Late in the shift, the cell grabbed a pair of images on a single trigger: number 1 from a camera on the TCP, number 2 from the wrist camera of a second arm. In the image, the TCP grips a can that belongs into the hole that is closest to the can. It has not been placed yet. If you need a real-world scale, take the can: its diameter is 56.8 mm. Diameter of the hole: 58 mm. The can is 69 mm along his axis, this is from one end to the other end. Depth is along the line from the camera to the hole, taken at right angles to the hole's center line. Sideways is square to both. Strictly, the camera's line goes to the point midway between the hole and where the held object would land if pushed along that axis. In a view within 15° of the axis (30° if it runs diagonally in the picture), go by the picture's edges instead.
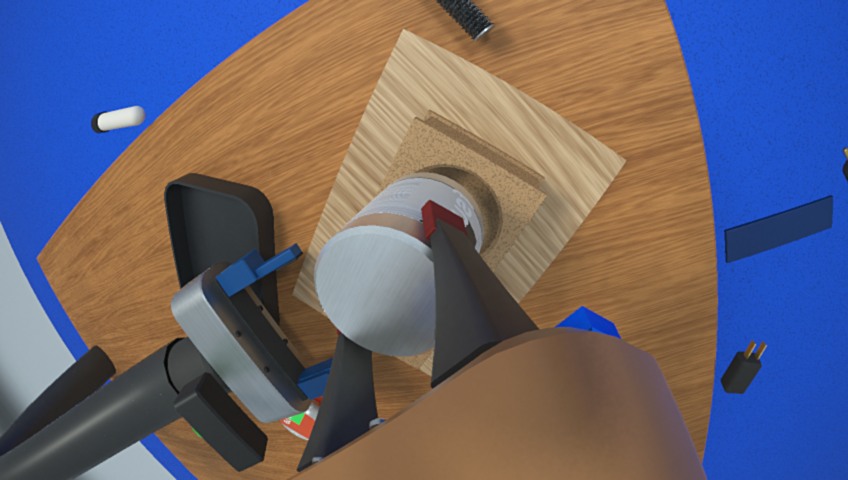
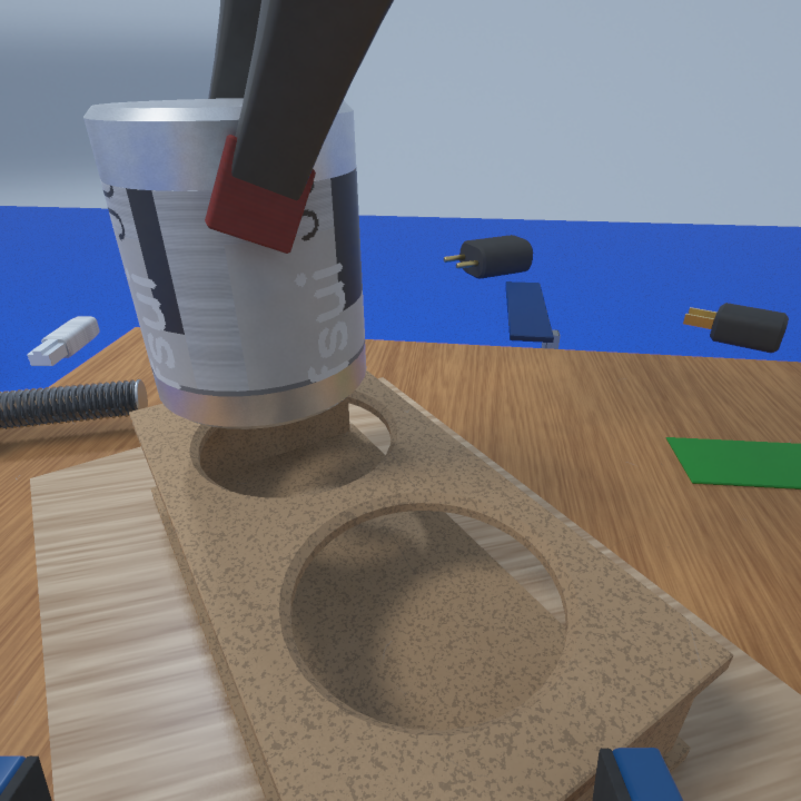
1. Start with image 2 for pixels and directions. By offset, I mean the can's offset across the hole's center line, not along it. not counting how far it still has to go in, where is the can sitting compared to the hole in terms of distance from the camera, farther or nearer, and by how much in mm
nearer, 1 mm
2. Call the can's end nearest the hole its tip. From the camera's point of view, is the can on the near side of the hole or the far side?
The near side.
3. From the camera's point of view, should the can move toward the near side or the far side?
Toward the far side.
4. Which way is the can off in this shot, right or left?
It's off to the left.
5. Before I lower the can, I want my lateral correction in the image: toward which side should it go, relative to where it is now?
The right.
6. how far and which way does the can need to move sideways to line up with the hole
7 mm right
